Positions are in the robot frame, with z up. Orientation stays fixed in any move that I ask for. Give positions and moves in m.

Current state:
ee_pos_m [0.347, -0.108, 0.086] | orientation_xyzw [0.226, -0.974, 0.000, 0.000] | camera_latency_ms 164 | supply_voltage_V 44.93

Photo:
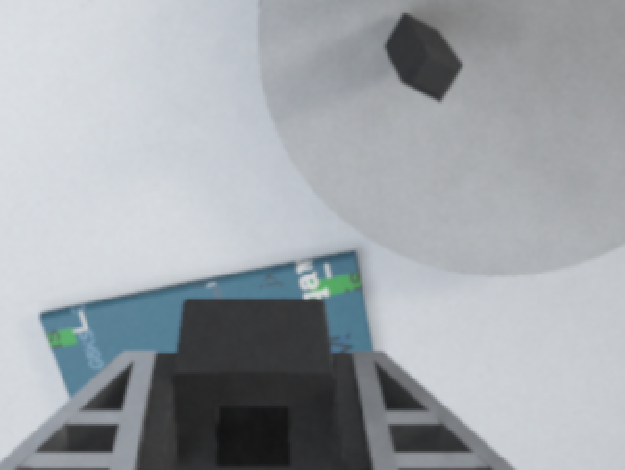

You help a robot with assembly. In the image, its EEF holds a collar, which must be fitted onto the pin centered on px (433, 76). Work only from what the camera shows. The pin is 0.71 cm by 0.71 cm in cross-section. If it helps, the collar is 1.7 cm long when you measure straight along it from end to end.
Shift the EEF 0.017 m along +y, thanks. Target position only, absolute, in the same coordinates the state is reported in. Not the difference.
[0.347, -0.091, 0.086]
